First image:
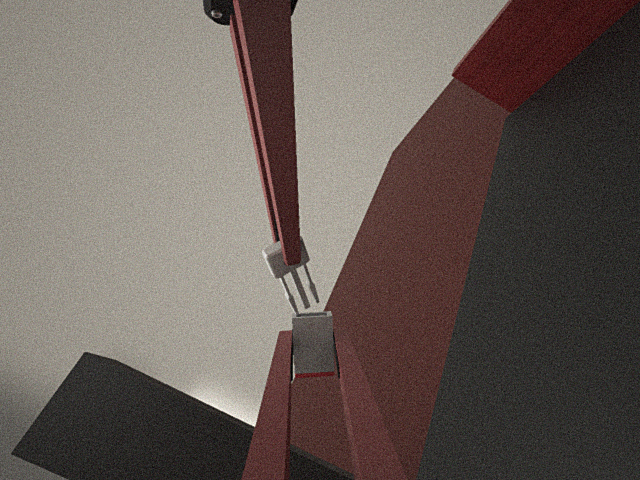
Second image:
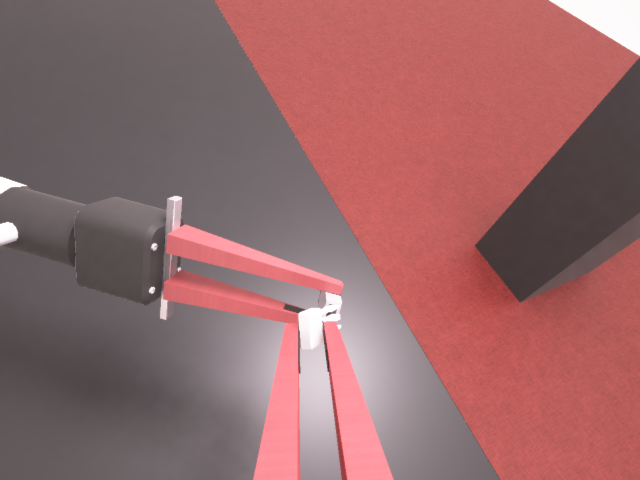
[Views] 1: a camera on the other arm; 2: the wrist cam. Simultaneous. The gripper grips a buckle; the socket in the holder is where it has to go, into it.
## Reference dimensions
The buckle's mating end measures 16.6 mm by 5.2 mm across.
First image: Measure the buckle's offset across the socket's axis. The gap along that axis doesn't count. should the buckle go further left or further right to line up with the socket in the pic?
further right
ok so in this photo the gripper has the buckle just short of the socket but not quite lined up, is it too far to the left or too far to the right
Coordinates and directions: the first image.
too far to the left
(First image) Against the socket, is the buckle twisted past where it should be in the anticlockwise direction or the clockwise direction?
anticlockwise
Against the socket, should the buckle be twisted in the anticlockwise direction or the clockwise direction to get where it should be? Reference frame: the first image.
clockwise
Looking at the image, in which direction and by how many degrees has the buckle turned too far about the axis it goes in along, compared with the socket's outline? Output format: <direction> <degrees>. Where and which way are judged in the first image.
counterclockwise 21
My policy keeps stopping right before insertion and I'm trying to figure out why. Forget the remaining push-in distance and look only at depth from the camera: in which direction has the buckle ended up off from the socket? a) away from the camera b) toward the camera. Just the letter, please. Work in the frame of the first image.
a
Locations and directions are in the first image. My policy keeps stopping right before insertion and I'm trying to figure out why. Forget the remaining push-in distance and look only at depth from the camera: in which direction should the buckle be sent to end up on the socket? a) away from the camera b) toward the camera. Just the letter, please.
b
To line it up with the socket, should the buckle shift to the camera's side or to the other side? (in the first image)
the camera's side
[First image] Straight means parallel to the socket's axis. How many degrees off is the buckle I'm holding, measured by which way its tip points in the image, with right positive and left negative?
13°
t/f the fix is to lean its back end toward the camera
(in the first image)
false
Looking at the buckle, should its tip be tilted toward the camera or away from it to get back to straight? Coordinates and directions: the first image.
toward
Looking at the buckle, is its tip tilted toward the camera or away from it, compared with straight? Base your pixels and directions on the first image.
away
